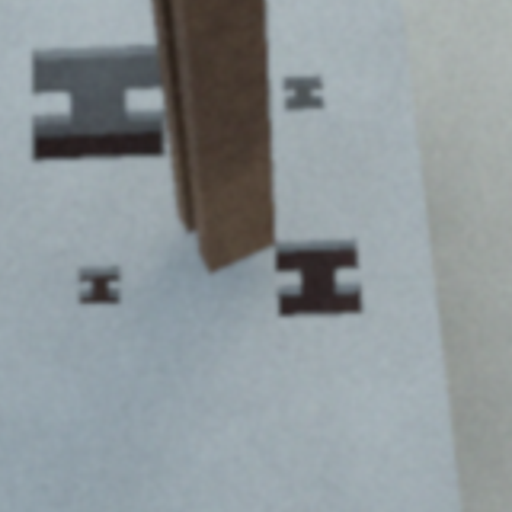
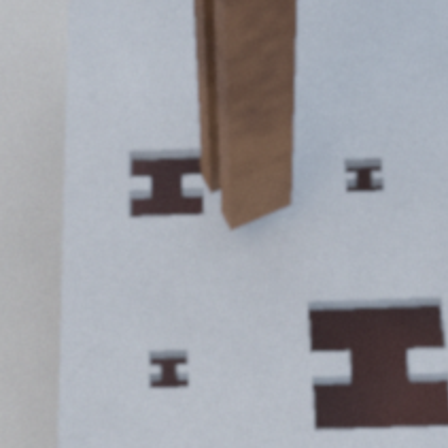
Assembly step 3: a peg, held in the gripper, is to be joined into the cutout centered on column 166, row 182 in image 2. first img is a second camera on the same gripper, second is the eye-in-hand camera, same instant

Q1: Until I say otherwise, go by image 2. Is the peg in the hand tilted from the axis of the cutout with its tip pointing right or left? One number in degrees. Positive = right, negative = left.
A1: -1

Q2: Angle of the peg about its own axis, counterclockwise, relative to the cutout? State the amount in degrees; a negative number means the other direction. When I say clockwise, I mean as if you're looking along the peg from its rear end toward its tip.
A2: 24

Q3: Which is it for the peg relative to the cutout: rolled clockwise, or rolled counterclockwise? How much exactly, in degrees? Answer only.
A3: 24 deg counterclockwise

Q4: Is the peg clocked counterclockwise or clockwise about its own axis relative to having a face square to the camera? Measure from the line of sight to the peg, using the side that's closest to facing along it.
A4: Counterclockwise

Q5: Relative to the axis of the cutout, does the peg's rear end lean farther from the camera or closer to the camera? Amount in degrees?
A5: 1 deg farther

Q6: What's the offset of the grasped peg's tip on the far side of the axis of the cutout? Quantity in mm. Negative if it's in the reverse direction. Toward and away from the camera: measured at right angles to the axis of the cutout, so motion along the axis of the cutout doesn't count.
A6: -5
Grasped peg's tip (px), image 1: (226, 230)
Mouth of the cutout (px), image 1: (318, 277)
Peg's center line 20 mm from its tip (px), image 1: (219, 141)
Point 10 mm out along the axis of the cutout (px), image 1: (320, 234)
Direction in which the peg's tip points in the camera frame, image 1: [0.10, 0.56, 0.82]
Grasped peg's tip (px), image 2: (246, 190)
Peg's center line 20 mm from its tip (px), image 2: (245, 102)
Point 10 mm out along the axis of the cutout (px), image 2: (160, 142)
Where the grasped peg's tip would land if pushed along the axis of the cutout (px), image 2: (247, 208)
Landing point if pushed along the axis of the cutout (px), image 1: (227, 249)

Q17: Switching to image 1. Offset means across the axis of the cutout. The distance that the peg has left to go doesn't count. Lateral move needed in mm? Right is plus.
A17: 10 mm

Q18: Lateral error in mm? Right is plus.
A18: -10 mm
